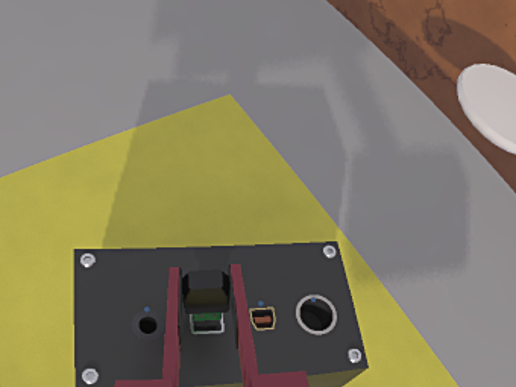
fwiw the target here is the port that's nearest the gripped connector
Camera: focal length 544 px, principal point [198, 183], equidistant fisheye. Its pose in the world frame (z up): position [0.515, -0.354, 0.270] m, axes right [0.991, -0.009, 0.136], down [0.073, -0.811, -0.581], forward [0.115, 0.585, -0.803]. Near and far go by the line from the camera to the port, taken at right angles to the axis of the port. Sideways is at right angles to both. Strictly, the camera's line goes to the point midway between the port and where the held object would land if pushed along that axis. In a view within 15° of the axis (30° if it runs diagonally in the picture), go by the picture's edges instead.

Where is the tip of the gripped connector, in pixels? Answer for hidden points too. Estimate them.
[207, 312]
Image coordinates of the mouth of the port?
[206, 322]
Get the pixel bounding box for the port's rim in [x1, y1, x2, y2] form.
[191, 313, 222, 332]
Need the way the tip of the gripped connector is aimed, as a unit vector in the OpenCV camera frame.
[0.03, 0.61, 0.79]
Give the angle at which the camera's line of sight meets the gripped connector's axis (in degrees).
24°
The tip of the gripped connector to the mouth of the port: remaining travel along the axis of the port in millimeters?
4 mm
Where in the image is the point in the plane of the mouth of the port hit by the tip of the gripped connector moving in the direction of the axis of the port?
[205, 316]
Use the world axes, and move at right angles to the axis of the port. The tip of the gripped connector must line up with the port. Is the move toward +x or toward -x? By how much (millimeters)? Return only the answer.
0 mm
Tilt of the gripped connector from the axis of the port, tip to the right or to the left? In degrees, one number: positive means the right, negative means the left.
10
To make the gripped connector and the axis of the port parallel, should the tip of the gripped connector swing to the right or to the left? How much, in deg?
left, 10°
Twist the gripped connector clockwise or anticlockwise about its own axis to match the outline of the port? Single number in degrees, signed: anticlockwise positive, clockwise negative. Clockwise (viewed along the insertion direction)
4
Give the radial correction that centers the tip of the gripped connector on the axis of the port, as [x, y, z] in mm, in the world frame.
[0.4, -2.5, 0.0]
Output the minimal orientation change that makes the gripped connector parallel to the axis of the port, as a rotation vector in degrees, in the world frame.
[2, 10, 0]
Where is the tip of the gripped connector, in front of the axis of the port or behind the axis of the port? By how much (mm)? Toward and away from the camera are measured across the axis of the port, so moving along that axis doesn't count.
behind, 2 mm
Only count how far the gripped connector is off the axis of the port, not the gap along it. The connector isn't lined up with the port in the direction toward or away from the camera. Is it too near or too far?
Too far
